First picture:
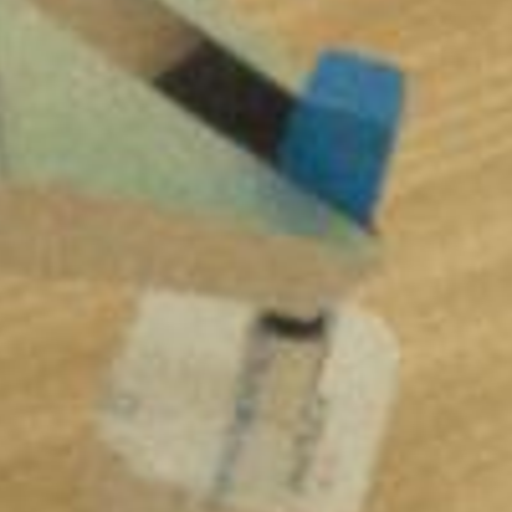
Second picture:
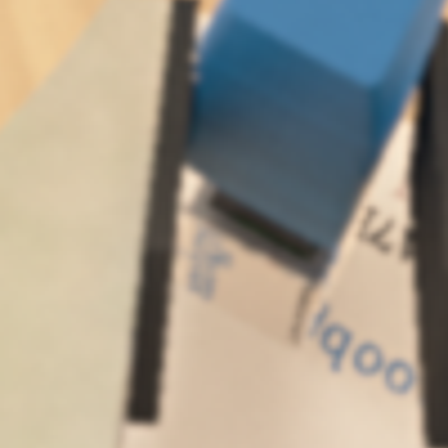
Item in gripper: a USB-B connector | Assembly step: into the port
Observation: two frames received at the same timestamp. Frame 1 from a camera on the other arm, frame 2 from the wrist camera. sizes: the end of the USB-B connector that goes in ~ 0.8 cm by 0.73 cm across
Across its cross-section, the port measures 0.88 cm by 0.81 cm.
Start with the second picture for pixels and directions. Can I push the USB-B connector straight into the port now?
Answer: Yes. It's lined up and straight, so slide it straight in.
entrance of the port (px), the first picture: (296, 311)
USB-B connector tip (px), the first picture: (297, 310)
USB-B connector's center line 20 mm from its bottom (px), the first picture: (324, 204)
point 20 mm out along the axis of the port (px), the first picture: (323, 205)
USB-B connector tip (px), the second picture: (282, 183)
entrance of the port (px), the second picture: (283, 185)
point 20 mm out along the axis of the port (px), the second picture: (305, 93)
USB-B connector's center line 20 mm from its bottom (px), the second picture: (306, 91)
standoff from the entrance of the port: 0.2 mm
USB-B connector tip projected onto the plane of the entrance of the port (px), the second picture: (282, 184)
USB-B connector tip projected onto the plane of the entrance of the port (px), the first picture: (297, 311)
